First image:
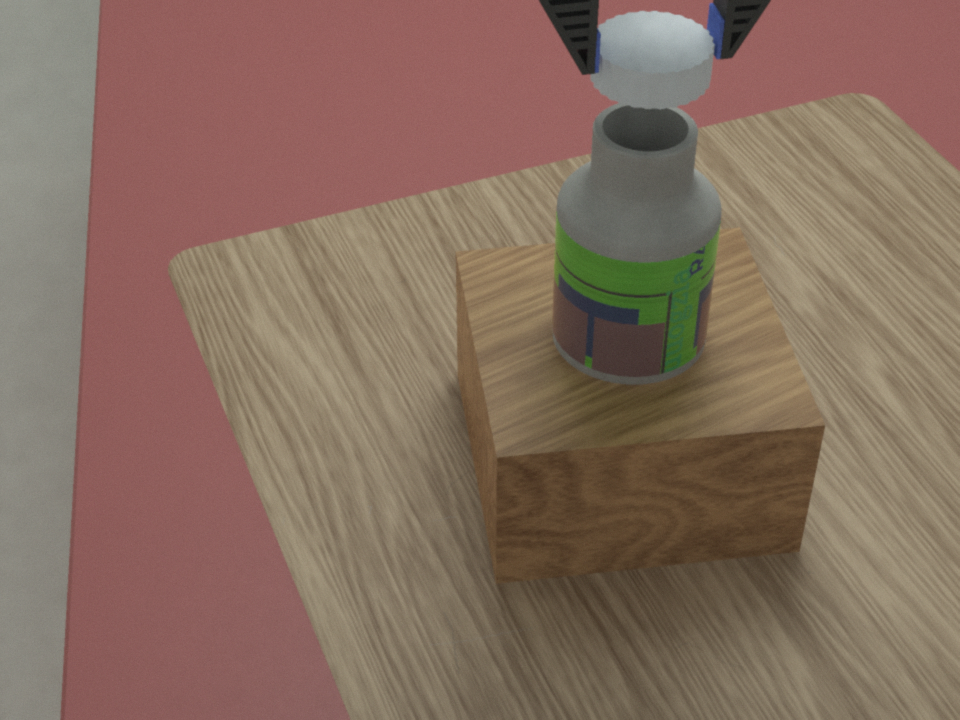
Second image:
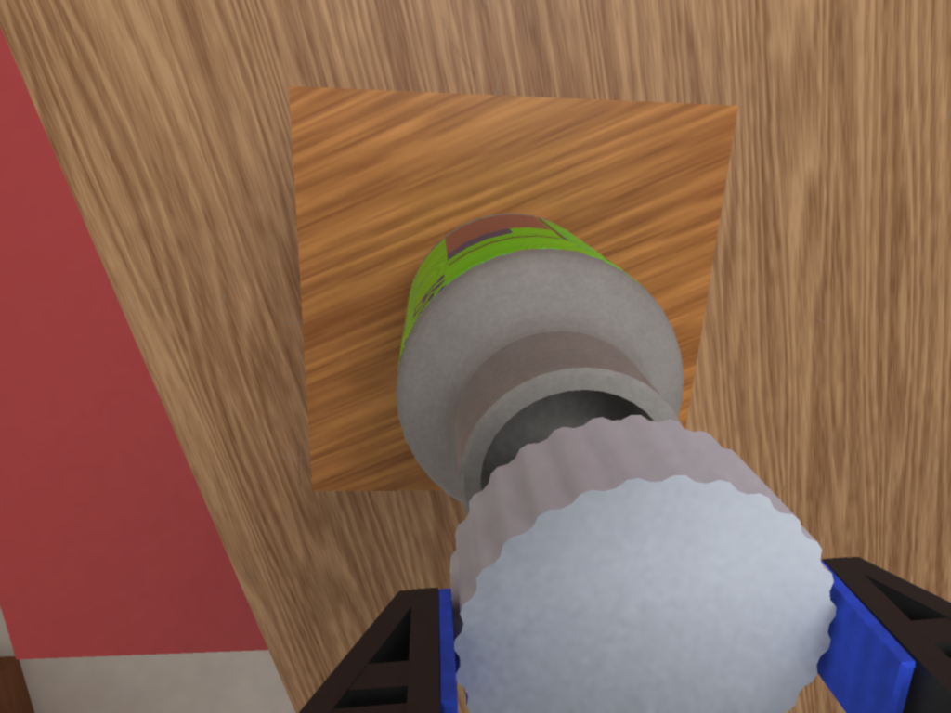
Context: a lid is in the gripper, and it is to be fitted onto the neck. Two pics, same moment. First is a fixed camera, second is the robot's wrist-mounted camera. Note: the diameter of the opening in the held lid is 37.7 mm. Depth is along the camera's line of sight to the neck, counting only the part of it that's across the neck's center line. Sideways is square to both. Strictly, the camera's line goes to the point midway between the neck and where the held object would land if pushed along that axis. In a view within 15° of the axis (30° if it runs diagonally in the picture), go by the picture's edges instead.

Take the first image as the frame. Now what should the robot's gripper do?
It's lined up and straight, so guide it straight on.
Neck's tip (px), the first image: x=645, y=127
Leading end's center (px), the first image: x=650, y=76
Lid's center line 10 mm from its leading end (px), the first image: x=652, y=51
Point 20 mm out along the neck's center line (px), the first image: x=649, y=78
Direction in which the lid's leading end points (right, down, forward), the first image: [0.00, 0.75, 0.67]
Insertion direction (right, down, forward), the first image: [0.00, 0.75, 0.67]
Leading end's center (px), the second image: x=612, y=562
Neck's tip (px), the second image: x=576, y=478
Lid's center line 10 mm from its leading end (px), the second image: x=636, y=619
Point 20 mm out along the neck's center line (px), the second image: x=609, y=558
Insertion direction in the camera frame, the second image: [-0.07, -0.33, 0.94]
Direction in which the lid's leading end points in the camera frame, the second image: [-0.07, -0.33, 0.94]
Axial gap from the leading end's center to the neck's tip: 20.6 mm
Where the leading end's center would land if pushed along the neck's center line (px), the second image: x=577, y=478
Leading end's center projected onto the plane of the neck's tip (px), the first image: x=645, y=127
